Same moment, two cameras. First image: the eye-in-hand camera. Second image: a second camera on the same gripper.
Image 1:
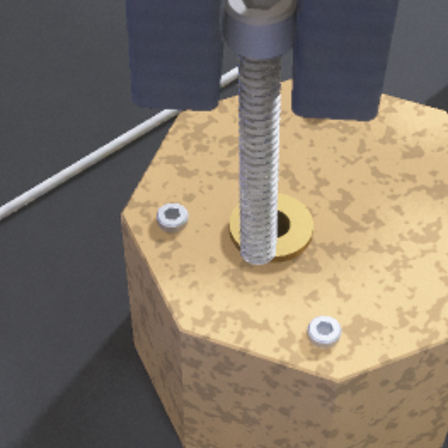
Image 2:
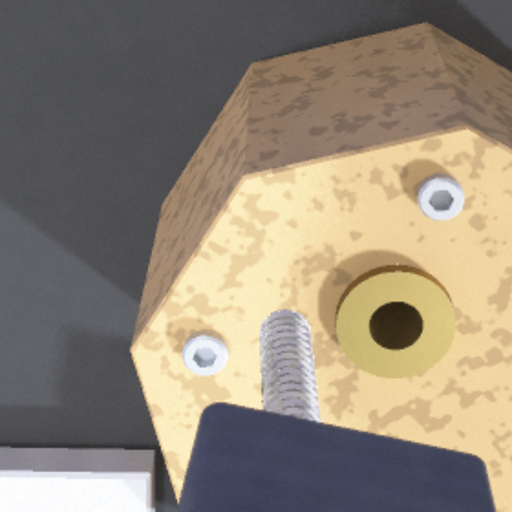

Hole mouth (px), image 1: (271, 223)
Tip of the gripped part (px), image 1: (258, 252)
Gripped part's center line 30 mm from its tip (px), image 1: (259, 70)
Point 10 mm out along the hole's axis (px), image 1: (274, 175)
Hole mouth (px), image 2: (396, 325)
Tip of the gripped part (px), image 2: (284, 331)
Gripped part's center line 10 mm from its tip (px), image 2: (289, 393)
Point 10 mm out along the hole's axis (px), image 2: (406, 384)
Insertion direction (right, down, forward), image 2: [-0.02, -0.24, 0.97]
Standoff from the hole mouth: 8.1 mm
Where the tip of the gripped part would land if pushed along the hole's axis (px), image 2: (284, 286)
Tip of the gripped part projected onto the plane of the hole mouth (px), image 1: (256, 289)
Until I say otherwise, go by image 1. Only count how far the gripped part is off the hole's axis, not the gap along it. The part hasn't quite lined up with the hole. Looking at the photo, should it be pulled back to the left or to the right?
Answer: It should be pulled back to the right.
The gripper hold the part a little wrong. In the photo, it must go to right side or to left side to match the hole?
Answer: Right side
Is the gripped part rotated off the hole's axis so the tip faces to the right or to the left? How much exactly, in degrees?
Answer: Right, 1.7°
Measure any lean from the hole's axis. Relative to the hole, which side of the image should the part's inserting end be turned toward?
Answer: Left
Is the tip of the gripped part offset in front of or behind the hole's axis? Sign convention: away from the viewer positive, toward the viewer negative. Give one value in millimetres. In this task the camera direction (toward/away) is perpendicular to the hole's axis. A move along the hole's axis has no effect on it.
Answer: -12.3
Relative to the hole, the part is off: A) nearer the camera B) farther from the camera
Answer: A
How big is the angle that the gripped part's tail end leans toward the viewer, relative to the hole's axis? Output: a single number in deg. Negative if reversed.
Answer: -1.9
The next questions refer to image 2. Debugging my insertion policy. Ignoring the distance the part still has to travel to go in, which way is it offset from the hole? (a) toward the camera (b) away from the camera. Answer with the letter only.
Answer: a
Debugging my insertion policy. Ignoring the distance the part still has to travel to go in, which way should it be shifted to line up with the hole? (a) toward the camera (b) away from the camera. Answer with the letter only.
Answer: b
